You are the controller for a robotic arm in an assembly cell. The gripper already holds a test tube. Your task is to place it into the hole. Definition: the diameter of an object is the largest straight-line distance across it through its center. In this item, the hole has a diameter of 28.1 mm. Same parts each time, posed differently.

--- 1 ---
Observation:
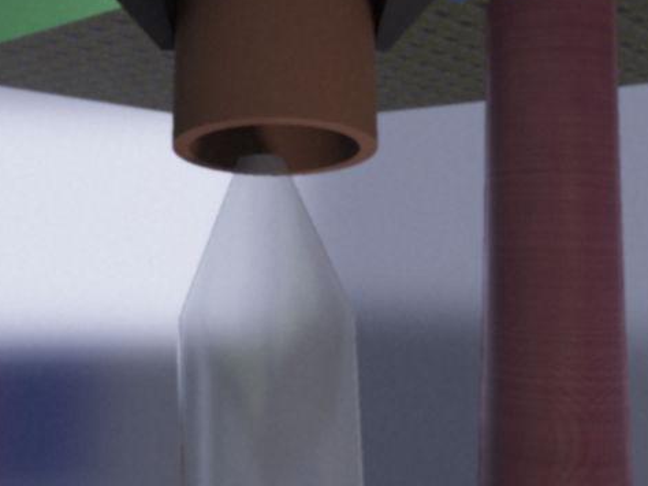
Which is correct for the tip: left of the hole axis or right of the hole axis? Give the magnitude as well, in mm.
left, 2.3 mm

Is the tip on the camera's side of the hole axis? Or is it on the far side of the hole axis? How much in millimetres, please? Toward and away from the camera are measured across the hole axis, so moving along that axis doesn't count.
camera's side, 2.5 mm

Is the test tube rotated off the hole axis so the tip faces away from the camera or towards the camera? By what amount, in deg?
towards, 6°
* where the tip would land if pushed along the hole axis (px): (260, 145)

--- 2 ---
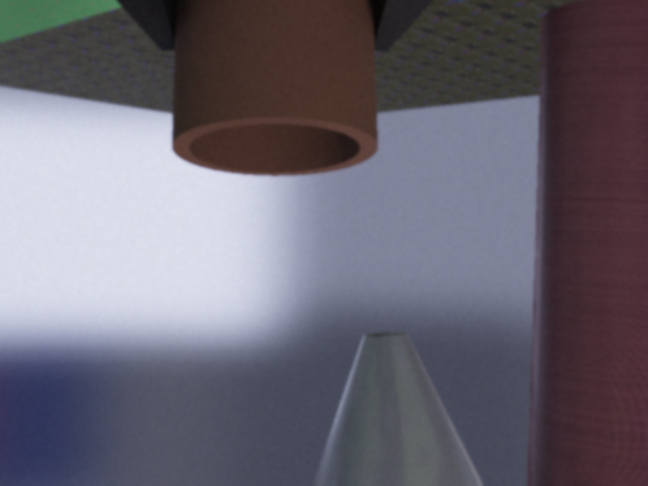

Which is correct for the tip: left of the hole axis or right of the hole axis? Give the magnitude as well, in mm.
right, 17.3 mm

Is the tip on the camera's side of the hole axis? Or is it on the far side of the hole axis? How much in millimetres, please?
far side, 5.0 mm

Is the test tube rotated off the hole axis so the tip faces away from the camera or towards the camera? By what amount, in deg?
away, 1°
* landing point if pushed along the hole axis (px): (379, 156)

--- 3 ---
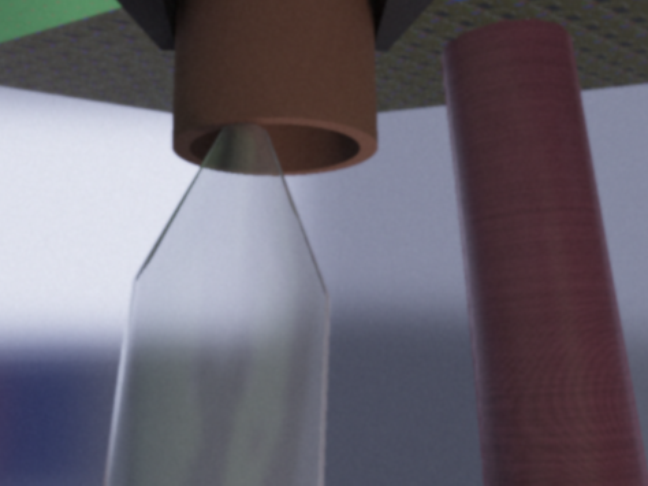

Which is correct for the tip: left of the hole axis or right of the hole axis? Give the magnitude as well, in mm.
left, 4.7 mm

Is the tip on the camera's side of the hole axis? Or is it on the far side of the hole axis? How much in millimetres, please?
camera's side, 11.6 mm

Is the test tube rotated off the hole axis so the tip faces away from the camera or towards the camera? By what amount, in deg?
away, 8°
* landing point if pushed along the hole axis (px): (245, 128)

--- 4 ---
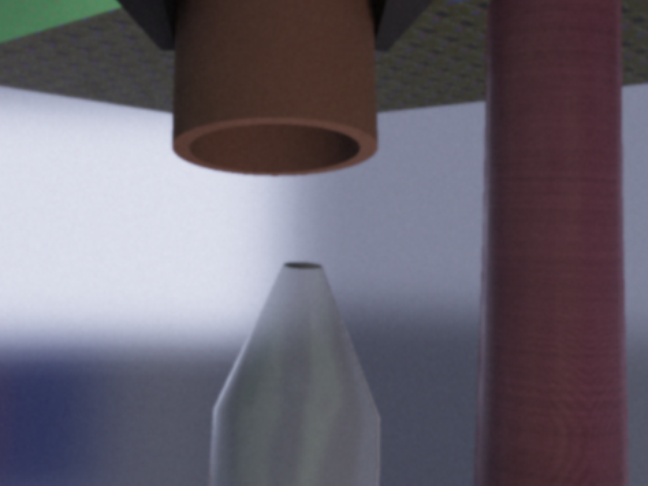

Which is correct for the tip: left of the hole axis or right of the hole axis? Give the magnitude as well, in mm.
right, 4.6 mm

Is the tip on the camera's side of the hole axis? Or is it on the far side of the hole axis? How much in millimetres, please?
far side, 13.8 mm

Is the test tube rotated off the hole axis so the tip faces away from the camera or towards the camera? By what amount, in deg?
away, 2°
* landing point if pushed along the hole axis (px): (301, 171)
